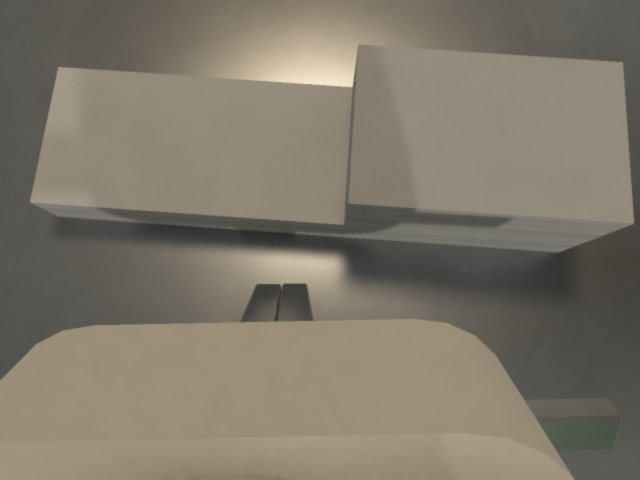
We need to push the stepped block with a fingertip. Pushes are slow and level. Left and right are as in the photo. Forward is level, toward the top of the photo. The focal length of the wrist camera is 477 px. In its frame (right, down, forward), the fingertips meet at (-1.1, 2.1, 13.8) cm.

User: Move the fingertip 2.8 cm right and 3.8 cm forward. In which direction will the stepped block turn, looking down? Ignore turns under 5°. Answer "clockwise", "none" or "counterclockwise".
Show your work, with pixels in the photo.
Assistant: The push goes from (282, 311) to (377, 185).
In the photo, it goes mostly up.
The center of mass is at (367, 156).
The push's line passes right of the center of mass.
Pushing up, right of the center of mass, turns it counterclockwise.
Answer: counterclockwise
